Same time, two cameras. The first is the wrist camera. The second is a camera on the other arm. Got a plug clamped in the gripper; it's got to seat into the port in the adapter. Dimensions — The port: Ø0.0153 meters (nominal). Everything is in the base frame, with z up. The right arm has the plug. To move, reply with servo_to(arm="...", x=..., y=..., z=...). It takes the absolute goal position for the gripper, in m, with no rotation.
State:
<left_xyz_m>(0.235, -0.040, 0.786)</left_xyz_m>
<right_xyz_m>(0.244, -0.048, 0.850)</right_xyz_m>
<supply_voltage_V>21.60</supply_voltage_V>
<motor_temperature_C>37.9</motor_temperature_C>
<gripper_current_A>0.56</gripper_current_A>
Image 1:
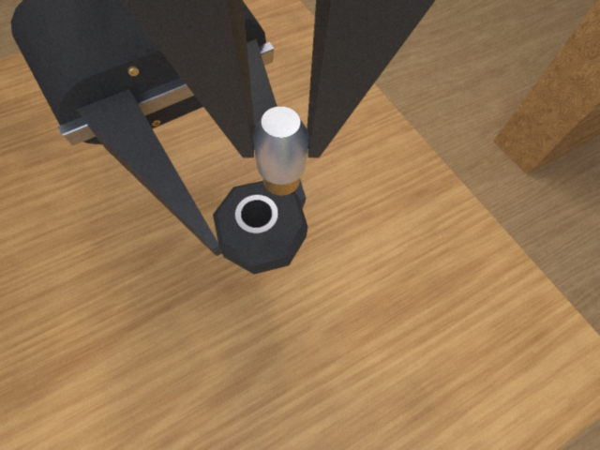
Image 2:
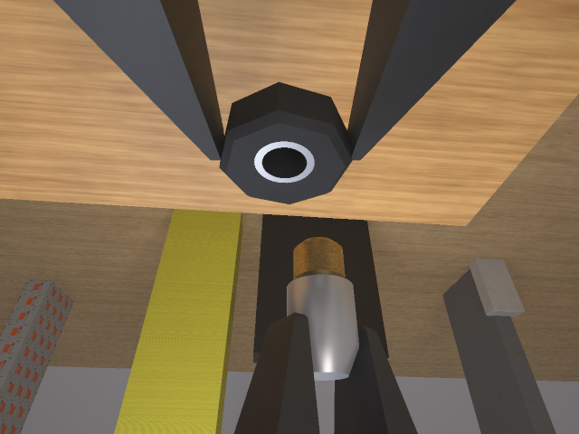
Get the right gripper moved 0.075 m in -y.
servo_to(arm="right", x=0.244, y=-0.123, z=0.850)
